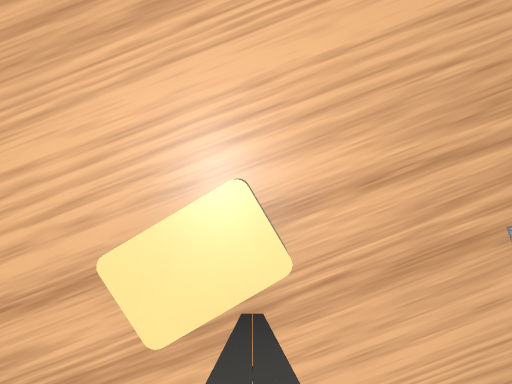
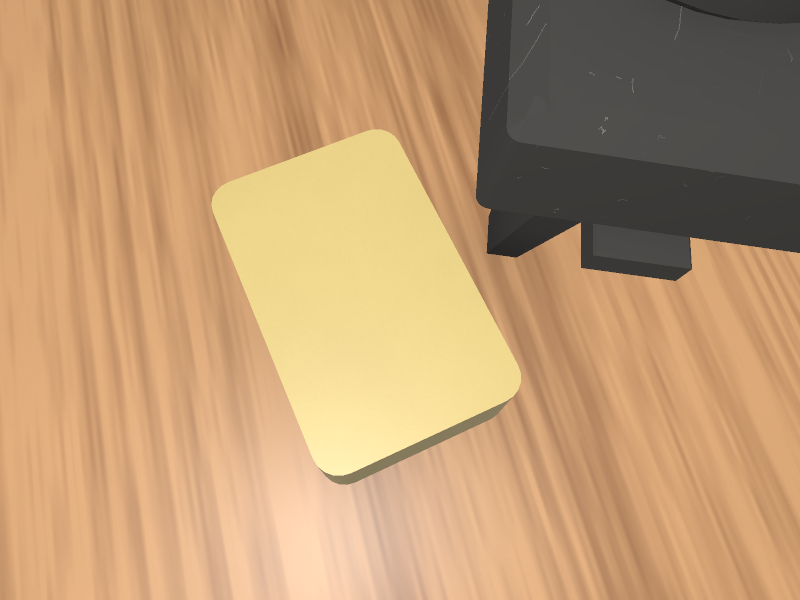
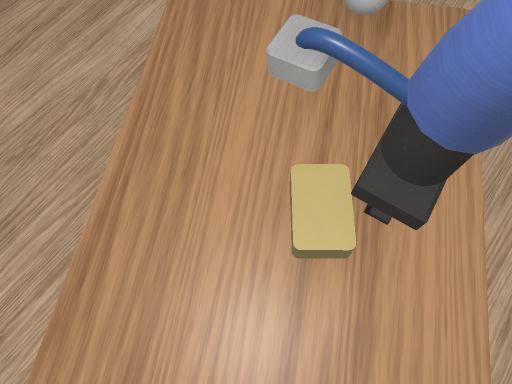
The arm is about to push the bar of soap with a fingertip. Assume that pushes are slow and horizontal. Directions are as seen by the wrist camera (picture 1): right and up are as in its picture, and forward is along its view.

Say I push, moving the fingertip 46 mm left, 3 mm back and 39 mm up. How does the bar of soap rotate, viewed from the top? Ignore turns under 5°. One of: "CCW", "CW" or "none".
CW

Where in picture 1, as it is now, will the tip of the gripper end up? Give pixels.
(172, 255)

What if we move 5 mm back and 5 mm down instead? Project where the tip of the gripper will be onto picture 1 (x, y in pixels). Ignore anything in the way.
(252, 332)

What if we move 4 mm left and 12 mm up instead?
(244, 298)
